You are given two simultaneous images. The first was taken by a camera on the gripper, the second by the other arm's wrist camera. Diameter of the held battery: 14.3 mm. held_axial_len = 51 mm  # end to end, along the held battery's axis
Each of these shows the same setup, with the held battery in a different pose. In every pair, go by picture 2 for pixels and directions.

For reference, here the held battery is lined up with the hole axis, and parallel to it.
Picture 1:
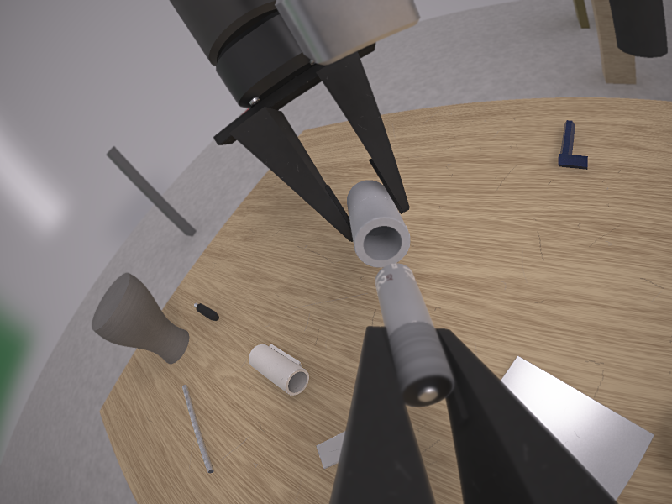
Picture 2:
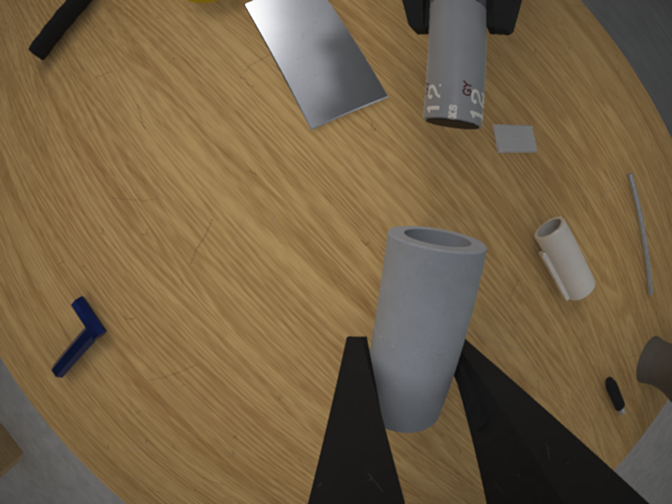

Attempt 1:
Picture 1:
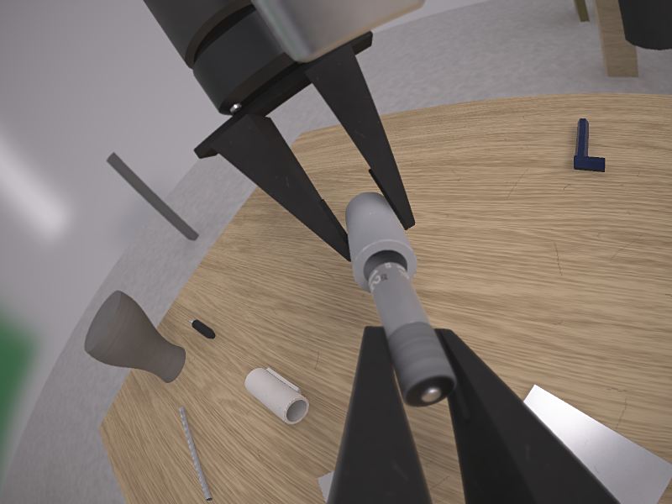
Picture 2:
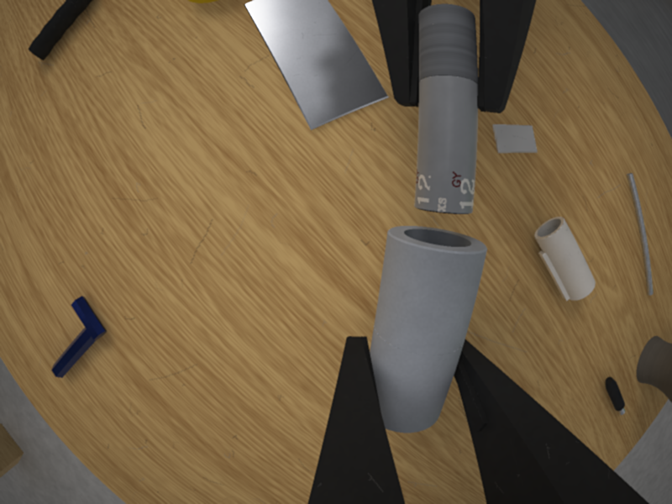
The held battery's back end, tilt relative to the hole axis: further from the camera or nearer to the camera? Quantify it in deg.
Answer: 2 degrees further

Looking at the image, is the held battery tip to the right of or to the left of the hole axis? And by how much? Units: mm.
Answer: 0.3 mm right

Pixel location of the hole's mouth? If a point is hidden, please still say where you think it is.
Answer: (437, 237)

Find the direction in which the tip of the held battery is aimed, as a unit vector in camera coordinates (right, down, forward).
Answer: [-0.04, 0.97, 0.23]
